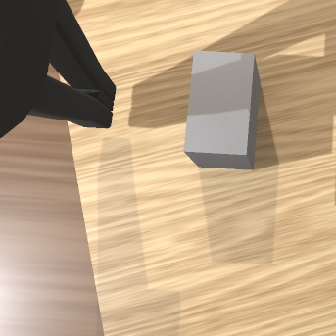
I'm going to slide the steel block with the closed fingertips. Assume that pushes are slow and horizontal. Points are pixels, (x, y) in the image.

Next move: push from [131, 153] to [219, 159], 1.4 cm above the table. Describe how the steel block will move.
It slides, and turns counterclockwise by about 30° (seen from above).
